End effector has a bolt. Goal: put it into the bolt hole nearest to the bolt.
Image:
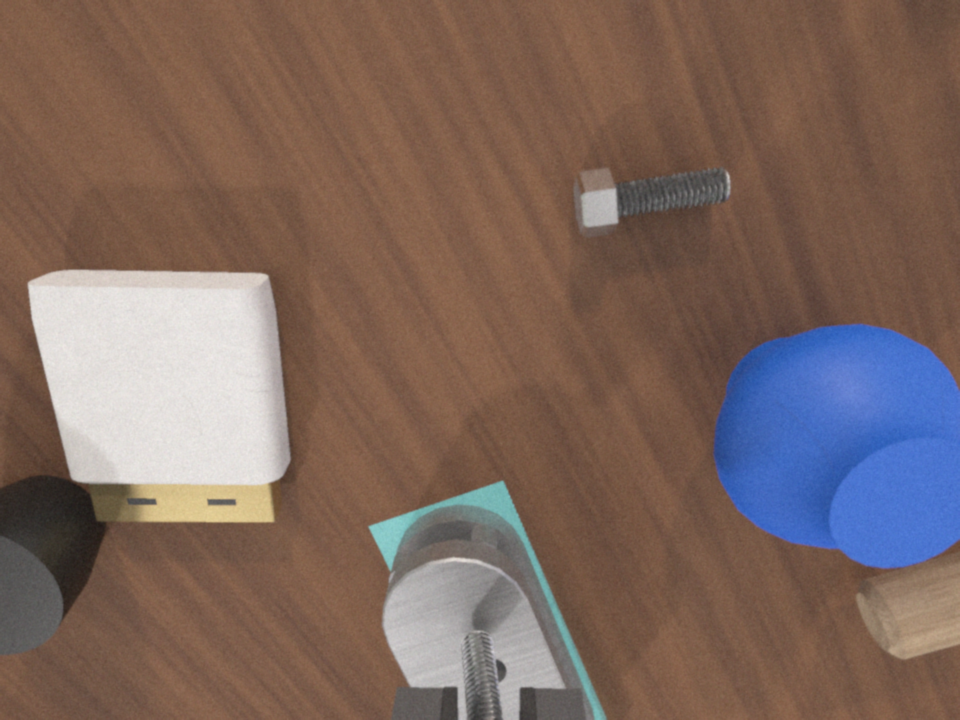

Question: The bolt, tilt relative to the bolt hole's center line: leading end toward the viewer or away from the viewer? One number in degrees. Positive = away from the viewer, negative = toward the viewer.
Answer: -10
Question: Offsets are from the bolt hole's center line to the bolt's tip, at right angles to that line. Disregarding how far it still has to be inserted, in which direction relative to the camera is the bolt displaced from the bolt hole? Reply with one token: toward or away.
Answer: toward
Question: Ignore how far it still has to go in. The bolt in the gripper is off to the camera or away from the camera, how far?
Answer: To the camera, 9 mm.
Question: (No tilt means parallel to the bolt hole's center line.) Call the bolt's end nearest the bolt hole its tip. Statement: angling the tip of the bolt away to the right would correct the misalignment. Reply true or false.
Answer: true
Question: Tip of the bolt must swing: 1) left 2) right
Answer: 2
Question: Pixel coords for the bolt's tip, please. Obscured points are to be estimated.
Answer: [476, 640]
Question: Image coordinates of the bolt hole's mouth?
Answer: [490, 671]
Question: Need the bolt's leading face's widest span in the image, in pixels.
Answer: 32 px
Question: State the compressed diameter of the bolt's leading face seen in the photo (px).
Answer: 22 px
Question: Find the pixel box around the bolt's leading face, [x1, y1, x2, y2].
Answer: [460, 629, 492, 651]
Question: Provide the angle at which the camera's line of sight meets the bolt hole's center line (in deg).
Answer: 42°
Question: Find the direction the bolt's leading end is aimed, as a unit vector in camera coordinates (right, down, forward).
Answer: [-0.10, -0.46, 0.88]
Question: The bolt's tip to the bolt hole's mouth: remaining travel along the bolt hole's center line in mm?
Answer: 2 mm
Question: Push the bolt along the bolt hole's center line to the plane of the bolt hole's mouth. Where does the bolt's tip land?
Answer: [476, 633]
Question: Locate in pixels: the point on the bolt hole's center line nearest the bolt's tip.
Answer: [490, 679]
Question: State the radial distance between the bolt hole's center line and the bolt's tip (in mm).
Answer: 9 mm
